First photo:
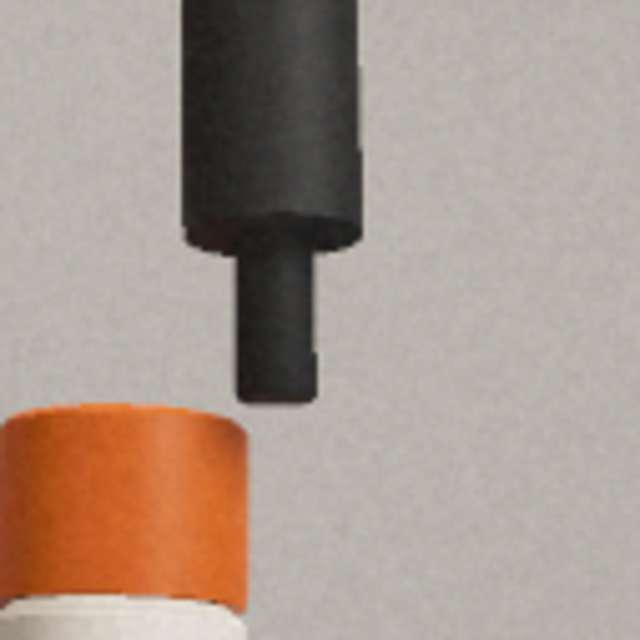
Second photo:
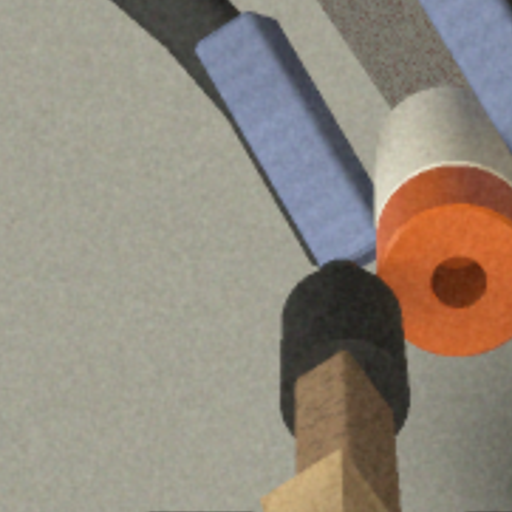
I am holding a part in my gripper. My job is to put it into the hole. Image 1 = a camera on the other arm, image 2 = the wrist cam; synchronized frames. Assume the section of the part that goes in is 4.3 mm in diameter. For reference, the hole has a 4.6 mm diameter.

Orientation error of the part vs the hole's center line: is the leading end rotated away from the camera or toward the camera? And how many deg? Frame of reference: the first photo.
away, 0.4 degrees
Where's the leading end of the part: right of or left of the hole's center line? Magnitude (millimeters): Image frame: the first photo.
right, 8.1 mm
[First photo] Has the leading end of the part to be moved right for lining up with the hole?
no
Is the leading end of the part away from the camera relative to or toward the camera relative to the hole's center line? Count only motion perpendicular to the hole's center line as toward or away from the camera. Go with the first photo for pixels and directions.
toward
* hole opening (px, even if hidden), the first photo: (124, 426)
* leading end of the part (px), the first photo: (276, 399)
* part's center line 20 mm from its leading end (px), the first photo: (269, 39)
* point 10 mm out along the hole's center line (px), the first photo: (130, 250)
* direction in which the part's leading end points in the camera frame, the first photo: [0.00, 0.96, -0.27]
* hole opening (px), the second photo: (459, 283)
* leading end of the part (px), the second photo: (340, 281)
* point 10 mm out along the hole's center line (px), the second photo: (463, 331)
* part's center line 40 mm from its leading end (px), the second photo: (348, 498)
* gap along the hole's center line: 0.6 mm
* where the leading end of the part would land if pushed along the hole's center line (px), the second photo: (340, 279)
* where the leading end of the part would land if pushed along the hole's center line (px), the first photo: (276, 410)
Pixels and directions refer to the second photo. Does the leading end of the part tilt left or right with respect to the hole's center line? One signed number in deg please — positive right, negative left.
-1.3
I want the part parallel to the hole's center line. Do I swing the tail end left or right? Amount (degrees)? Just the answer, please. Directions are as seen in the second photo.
left, 1.3 degrees
